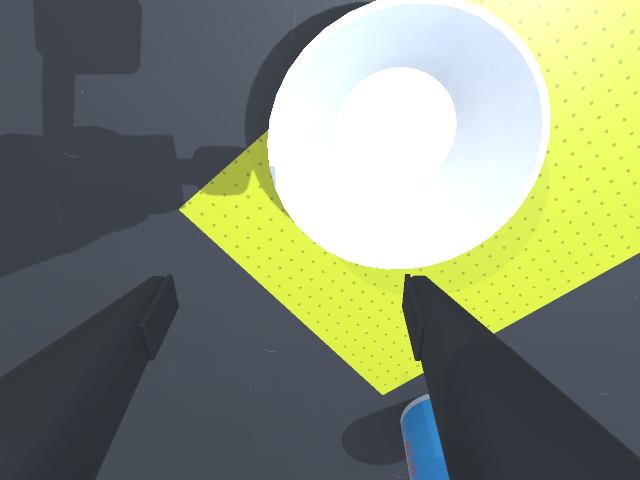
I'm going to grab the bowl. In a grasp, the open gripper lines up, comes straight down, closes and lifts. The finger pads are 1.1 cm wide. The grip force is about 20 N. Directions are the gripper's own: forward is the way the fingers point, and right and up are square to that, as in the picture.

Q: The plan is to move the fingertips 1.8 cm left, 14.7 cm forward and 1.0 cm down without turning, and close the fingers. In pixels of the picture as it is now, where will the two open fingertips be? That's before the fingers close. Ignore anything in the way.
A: (224, 152) and (330, 151)

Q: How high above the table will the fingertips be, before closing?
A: 1.5 cm

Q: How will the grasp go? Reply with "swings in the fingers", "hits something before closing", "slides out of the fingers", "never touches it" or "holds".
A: swings in the fingers

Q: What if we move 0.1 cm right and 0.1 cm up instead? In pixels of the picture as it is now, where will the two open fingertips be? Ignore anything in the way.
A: (178, 286) and (406, 286)

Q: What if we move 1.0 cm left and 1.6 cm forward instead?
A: (160, 258) and (362, 257)

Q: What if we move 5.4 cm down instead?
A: (204, 429) and (389, 429)

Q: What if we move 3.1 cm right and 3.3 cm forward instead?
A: (301, 231) and (484, 230)
